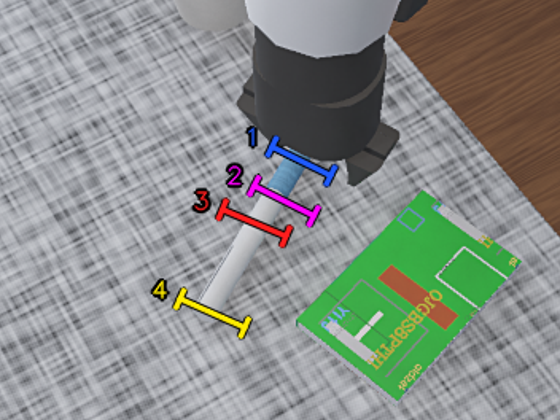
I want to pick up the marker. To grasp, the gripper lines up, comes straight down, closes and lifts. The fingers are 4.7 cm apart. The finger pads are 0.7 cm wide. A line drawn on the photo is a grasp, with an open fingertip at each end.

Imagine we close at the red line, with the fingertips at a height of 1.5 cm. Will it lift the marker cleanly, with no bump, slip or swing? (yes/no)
no
